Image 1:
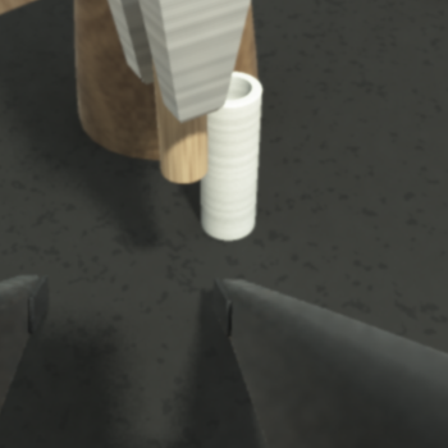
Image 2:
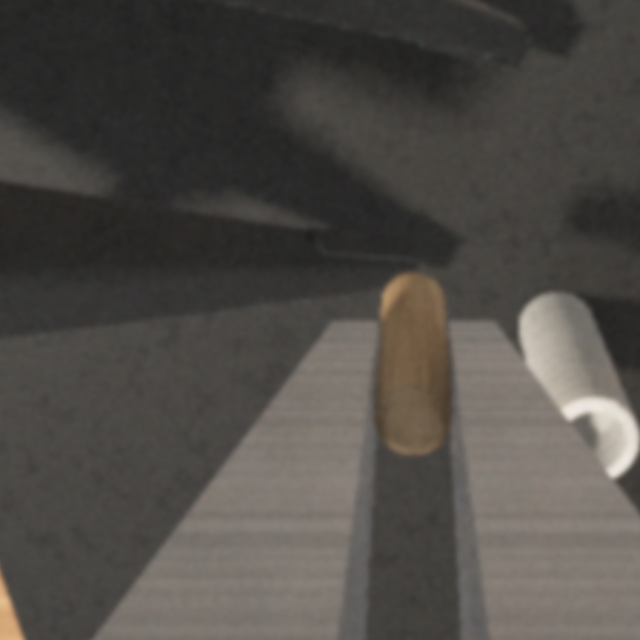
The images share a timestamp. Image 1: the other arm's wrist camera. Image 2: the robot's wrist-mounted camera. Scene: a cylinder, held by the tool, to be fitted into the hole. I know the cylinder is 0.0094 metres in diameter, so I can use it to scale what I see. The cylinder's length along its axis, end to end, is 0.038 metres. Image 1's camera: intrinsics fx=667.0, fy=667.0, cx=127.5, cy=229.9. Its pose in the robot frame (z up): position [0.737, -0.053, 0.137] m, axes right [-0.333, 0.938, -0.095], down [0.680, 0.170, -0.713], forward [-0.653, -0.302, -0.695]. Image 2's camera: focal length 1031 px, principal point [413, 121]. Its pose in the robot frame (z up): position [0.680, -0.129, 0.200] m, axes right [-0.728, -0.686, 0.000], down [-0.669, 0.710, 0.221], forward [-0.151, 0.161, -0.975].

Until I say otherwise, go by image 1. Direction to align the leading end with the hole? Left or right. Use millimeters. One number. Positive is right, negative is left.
10.1
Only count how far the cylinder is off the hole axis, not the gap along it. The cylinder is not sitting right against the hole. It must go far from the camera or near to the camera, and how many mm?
Far from the camera, by 39.2 mm.
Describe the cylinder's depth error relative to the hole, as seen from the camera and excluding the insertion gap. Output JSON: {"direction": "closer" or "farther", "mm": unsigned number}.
{"direction": "closer", "mm": 39.2}
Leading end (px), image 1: [184, 173]
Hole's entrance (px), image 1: [229, 87]
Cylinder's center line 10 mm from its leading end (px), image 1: [182, 132]
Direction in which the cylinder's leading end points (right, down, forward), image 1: [0.09, 0.71, 0.69]
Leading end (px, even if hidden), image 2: [413, 298]
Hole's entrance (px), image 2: [593, 441]
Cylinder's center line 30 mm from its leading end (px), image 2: [413, 391]
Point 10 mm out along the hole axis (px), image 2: [604, 475]
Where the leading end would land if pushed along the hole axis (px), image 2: [413, 284]
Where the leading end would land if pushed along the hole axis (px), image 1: [185, 194]
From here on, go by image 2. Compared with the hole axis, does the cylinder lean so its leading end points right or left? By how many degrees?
0 deg
